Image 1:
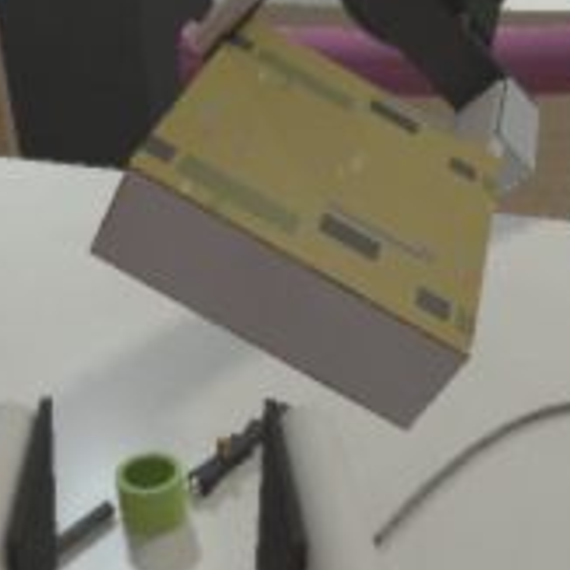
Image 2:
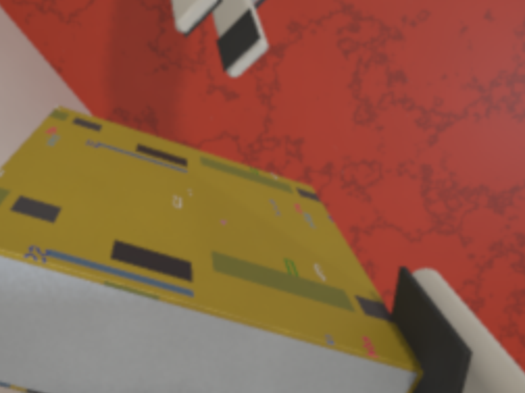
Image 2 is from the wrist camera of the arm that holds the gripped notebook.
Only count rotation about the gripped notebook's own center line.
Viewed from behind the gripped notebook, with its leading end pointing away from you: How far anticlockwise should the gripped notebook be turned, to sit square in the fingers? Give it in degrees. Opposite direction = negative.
17

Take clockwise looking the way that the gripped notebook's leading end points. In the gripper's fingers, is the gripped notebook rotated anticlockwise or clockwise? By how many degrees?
clockwise, 17 degrees

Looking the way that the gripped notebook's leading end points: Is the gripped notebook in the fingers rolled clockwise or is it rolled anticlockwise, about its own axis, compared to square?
clockwise

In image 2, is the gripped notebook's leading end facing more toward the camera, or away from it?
away

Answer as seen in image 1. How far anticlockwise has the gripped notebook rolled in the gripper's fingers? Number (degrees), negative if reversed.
17
